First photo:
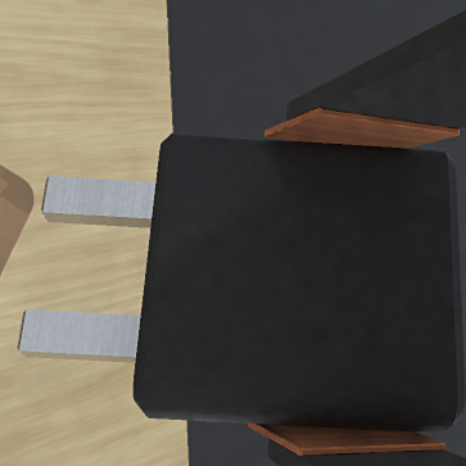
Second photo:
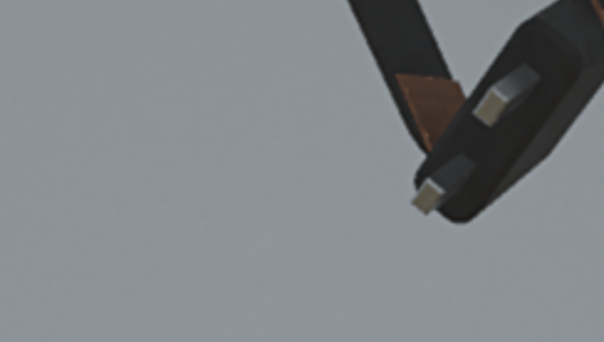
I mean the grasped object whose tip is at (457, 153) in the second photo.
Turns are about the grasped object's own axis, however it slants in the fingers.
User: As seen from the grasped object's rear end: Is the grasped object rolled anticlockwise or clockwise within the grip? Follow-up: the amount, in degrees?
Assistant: clockwise, 19 degrees
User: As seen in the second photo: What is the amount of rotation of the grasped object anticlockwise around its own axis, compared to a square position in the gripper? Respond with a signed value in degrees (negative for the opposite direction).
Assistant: +19
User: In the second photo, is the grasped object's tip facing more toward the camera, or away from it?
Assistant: toward
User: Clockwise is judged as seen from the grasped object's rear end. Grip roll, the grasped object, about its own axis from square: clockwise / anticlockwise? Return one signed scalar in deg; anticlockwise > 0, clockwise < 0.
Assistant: -19
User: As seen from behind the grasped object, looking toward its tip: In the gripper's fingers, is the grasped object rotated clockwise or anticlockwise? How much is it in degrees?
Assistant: clockwise, 19 degrees
